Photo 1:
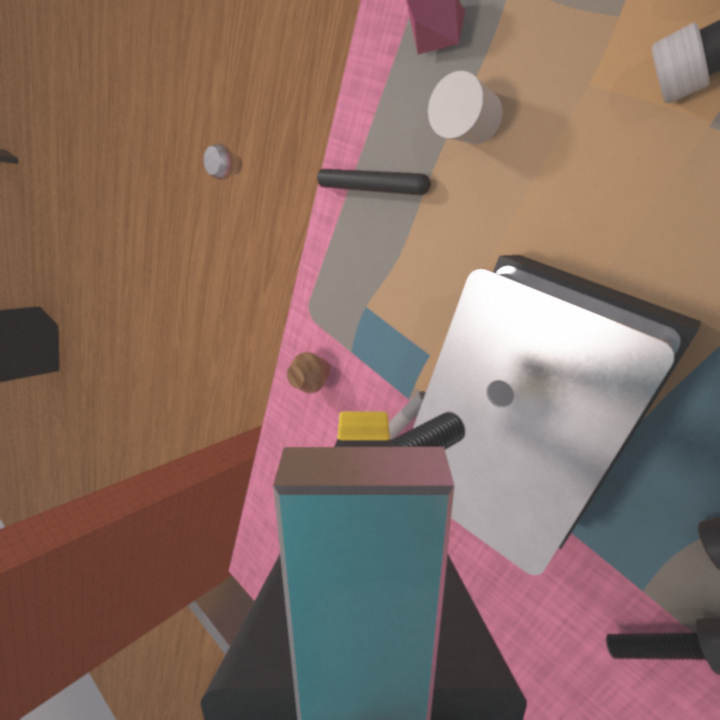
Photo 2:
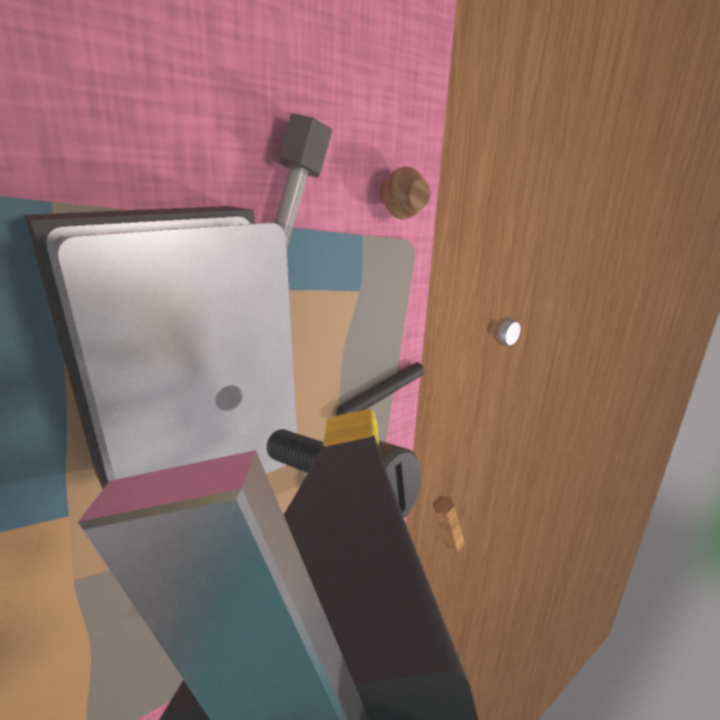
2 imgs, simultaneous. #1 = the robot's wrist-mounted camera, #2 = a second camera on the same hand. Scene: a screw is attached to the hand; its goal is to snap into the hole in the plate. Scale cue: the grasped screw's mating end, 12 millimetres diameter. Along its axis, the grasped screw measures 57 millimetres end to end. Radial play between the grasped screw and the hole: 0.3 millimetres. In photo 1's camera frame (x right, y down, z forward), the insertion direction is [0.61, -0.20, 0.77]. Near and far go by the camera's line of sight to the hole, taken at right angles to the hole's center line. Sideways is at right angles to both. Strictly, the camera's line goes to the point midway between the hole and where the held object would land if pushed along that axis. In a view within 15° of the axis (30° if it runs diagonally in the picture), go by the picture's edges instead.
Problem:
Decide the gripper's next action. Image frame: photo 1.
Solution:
Tilt the screw's tail end 13° right and 6° up in the image, pivoting on its tip. Then guide it straight in.
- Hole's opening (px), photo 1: (499, 393)
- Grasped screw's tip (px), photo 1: (453, 426)
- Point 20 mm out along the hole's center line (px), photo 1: (481, 406)
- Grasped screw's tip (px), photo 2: (278, 444)
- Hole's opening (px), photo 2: (229, 398)
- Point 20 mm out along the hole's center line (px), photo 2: (248, 416)
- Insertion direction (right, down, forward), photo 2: [-0.62, -0.31, 0.72]
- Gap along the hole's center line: 45.5 mm
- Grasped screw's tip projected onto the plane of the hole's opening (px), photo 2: (228, 398)
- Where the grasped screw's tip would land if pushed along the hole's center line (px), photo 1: (500, 394)
